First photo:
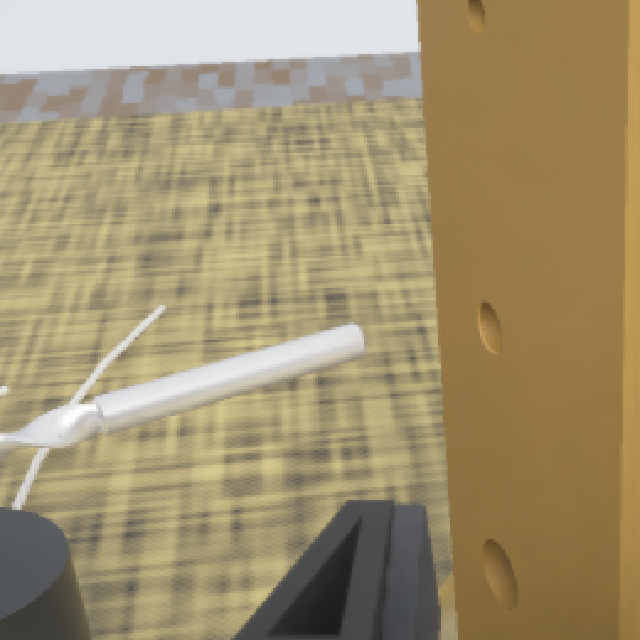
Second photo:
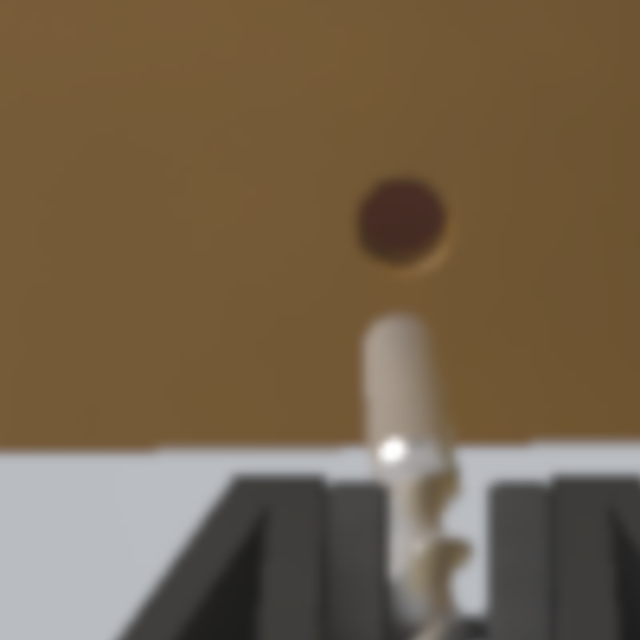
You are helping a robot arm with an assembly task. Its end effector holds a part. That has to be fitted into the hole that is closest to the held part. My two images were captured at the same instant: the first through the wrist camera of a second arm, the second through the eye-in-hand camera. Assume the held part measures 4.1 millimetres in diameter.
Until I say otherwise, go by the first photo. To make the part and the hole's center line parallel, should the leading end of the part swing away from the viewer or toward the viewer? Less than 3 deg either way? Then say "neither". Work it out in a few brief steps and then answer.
Leading end at (360, 340)
30 mm back along its center line: (91, 419)
If it were straight, that would be at (86, 406)
The difference has a component of 1.1 px toward the viewer
At about 1.33 px/mm, that's 1.1 / 1.33 = 0.8 mm
Its tail end leans asin(0.8 / 30) = 2° that way, so its leading end points away from the viewer
Answer: neither

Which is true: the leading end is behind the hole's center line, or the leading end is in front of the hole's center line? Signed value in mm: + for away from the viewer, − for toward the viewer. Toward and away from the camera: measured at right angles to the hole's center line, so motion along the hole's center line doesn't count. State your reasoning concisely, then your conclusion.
Leading end at (360, 340), hole at (489, 327)
Gap along the axis ≈ 14.0 mm
Pushed straight in, it lands at (472, 312)
Its miss has a component of 12.9 px away from the viewer
Scale that way ≈ 3.53 px/mm
Offset = 12.9 / 3.53 = 3.7 mm
Answer: 3.7
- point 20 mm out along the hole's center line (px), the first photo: (324, 369)
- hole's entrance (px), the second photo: (403, 225)
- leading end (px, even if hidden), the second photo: (400, 349)
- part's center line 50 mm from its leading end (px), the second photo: (433, 623)
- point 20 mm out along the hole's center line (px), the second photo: (402, 300)
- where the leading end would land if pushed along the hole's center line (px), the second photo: (400, 292)
